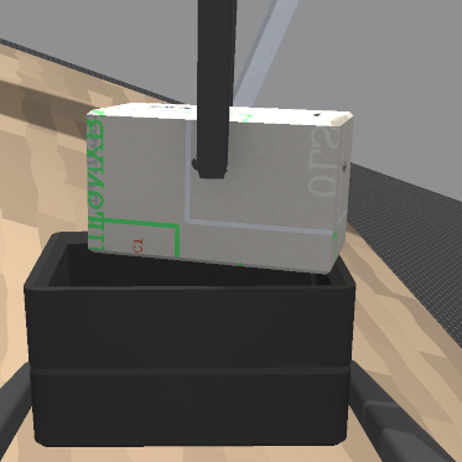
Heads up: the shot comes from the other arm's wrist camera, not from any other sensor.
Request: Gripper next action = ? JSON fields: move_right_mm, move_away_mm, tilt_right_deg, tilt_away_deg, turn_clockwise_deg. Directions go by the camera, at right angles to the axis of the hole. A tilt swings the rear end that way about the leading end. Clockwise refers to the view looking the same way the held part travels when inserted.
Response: {"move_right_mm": -4.7, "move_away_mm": 4.1, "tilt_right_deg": -1, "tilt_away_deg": -3, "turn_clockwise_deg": -17}
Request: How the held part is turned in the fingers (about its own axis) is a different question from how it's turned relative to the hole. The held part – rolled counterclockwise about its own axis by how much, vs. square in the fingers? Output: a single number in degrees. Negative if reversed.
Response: -13
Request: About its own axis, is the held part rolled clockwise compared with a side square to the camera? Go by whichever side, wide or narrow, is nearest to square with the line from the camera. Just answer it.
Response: yes
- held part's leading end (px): (220, 249)
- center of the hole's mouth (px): (189, 256)
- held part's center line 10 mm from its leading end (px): (221, 184)
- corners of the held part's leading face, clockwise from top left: (93, 252), (133, 228), (340, 246), (326, 274)
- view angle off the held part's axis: 76°
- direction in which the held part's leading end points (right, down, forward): [-0.02, 0.96, 0.26]
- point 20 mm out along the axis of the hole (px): (189, 130)
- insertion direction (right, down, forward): [0.00, 0.95, 0.32]
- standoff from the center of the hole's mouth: 2.5 mm
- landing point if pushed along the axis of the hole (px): (219, 265)
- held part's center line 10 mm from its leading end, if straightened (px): (220, 185)
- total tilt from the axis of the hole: 3°
